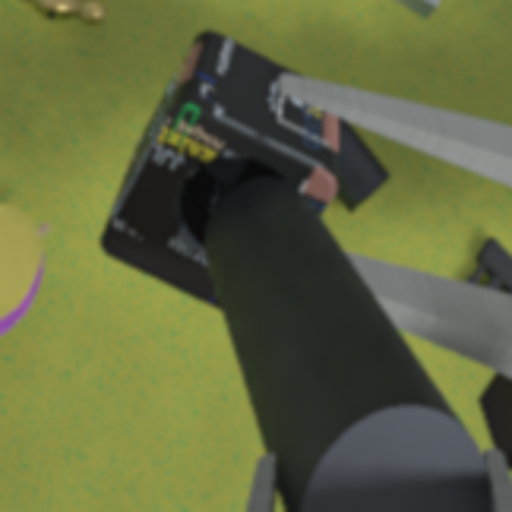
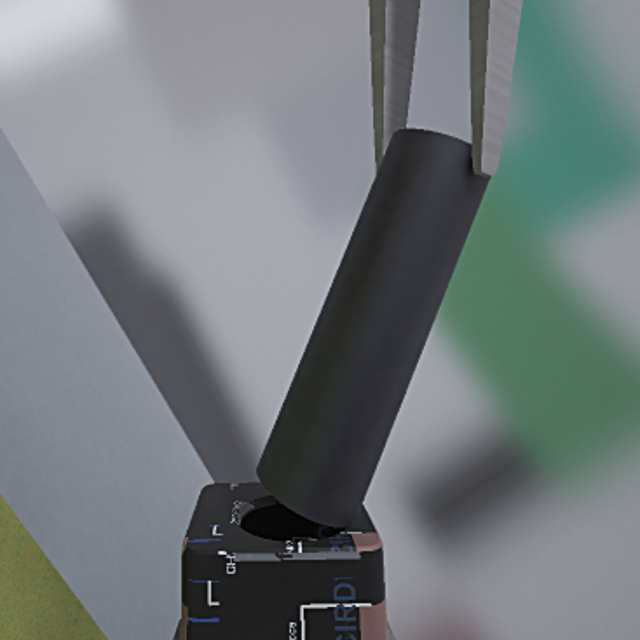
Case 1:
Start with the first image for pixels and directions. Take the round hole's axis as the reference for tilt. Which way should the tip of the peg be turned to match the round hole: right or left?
Right
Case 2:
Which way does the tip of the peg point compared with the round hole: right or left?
Left
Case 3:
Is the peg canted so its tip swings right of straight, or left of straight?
Left
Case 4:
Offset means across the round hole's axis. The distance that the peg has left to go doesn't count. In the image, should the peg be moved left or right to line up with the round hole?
Left
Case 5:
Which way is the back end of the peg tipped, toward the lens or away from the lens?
Toward the lens
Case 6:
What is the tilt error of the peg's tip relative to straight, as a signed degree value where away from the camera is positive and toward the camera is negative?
+20.8°
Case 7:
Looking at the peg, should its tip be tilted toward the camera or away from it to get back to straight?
toward
